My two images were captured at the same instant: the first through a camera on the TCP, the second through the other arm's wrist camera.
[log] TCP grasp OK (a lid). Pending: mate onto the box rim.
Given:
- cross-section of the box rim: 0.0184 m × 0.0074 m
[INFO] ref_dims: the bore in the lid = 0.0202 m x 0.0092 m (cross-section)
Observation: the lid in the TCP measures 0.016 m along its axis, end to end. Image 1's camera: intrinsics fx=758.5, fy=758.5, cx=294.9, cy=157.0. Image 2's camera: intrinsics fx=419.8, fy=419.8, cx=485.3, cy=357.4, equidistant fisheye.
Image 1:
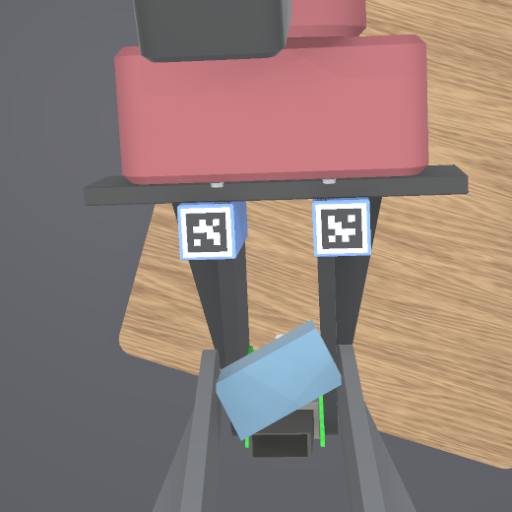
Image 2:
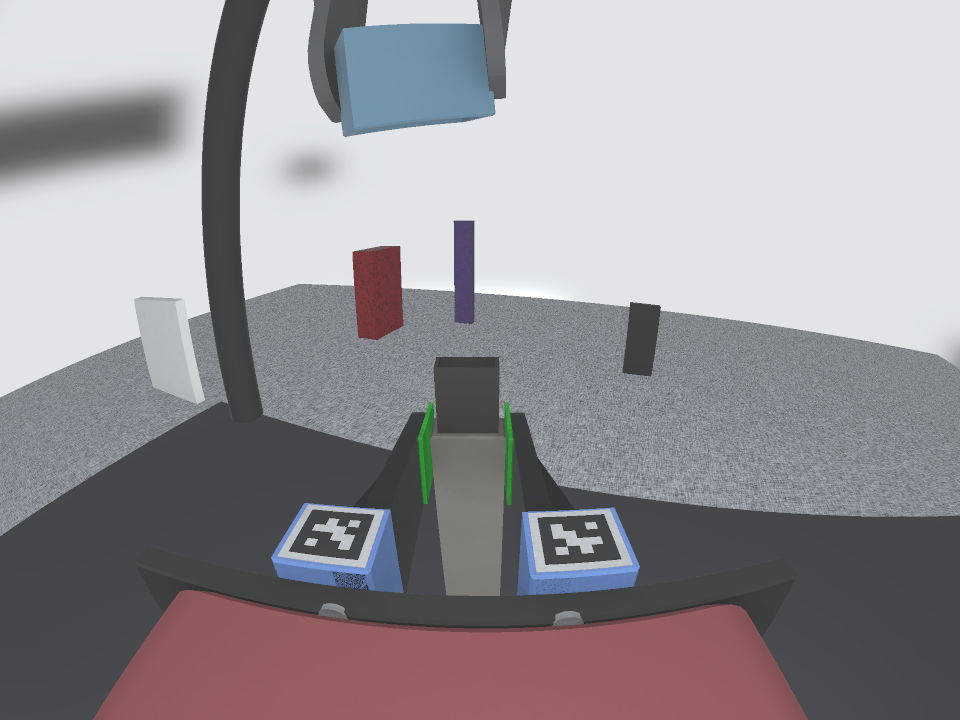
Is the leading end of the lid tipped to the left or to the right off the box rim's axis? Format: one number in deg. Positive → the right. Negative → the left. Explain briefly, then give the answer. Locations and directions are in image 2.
Leading end at (417,124)
10 mm back along its center line: (410,67)
If it were straight, that would be at (417,68)
The difference has a component of 6.0 px to the left
At about 6.13 px/mm, that's 6.0 / 6.13 = 1.0 mm
Its tail end leans asin(1.0 / 10) = 6° that way, so its leading end points to the right
Answer: 6
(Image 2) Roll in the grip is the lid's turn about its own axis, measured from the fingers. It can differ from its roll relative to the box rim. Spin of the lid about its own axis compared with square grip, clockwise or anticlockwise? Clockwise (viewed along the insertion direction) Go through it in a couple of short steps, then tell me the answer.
Across its leading end, its midline runs from (348,133) to (479,118)
Square in the fingers, that would run from (350,135) to (486,116)
So it's rolled about 27° anticlockwise
Answer: Anticlockwise
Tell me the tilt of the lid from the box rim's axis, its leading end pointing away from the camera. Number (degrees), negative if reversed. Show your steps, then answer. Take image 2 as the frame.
If it were straight, the lid would be seen about 98° from end-on
It's seen about 94° from end-on
Its tail end leans 98 - 94 = 4° nearer to the camera, so its leading end points further from the camera
Answer: 4
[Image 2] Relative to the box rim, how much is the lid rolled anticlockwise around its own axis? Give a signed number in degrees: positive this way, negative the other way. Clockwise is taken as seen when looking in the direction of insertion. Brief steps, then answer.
Across its leading end, its midline runs from (348,133) to (479,118)
Matched to the box rim, that would run from (350,135) to (486,116)
So it's rolled about 27° anticlockwise
Answer: 27
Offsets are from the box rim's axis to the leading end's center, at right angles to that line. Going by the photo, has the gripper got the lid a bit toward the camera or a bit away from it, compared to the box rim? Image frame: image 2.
A bit toward the camera, 37.1 mm.
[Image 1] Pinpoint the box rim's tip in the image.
(279,445)
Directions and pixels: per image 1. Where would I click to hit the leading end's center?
(278,369)
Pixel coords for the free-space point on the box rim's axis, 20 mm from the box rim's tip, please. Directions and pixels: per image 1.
(273,472)
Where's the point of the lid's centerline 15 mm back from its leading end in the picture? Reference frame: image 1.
(278,383)
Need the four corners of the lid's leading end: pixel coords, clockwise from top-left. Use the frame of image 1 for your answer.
(218,370), (311,319), (338,368), (244,420)
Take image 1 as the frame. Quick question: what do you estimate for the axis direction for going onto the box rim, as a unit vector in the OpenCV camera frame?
[0.06, 0.02, 1.00]
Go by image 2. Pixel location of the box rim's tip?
(467,362)
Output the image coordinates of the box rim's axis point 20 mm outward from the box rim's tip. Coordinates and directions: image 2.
(465,294)
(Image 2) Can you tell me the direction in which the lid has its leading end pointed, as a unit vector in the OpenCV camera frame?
[0.09, 0.87, 0.48]
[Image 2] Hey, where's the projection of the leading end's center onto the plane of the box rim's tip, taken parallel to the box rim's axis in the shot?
(431,438)
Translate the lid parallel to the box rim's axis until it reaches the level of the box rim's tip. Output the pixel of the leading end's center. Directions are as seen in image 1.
(295,316)
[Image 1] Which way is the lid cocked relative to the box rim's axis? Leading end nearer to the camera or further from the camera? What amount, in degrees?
Further, 6 degrees
